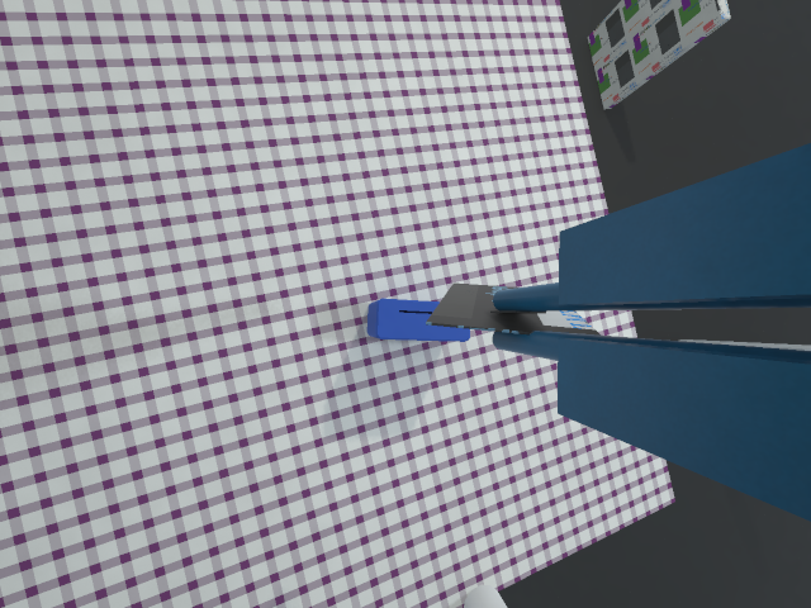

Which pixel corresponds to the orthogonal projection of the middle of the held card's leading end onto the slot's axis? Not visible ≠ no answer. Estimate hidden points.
[486, 307]
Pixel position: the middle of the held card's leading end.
[501, 286]
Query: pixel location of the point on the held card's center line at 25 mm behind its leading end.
[502, 295]
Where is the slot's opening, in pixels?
[430, 312]
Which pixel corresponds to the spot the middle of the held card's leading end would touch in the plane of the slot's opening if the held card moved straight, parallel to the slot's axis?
[440, 299]
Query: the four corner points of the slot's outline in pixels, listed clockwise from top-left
[399, 310], [459, 313], [459, 315], [399, 312]
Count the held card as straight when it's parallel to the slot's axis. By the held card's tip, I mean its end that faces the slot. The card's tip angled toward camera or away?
away
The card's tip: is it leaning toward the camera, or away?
away
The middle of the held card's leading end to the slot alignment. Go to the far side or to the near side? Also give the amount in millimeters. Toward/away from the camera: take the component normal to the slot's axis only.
11.3 mm to the near side
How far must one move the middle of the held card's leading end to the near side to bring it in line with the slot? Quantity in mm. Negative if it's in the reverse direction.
11.3
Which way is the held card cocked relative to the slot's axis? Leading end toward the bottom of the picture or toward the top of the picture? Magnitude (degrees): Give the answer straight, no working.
11 deg up
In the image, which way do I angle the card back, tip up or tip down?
Tip down
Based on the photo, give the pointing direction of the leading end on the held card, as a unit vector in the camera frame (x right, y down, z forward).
[0.25, -0.22, 0.94]
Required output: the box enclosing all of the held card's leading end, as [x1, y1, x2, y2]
[455, 283, 549, 290]
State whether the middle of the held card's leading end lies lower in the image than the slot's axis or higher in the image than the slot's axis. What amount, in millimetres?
10.3 mm higher
